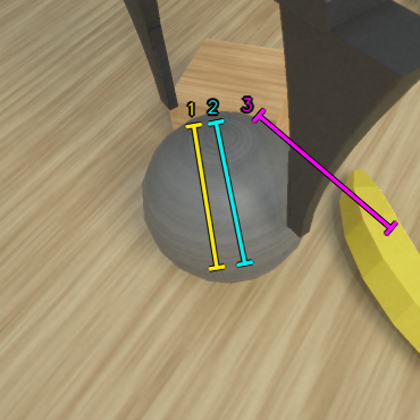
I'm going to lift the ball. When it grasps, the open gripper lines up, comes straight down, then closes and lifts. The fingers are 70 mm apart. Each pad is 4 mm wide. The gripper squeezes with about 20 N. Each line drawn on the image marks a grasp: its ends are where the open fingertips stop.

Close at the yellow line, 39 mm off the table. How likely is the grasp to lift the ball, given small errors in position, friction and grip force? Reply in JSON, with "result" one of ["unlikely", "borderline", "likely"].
{"result": "likely"}
